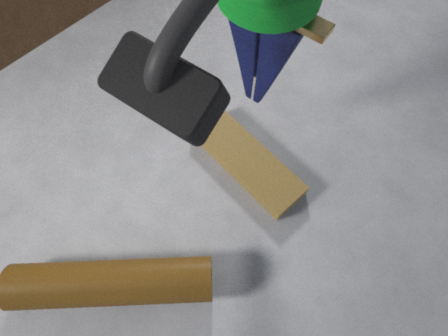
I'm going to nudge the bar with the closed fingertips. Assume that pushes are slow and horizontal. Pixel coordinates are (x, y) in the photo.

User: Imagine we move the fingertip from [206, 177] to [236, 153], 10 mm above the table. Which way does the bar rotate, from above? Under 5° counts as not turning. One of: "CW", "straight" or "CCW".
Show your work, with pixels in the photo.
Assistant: In the photo, it goes mostly right.
The center of mass is at [246, 160].
The push's line passes above the center of mass.
Pushing right, above the center of mass, turns it clockwise.
Answer: CW
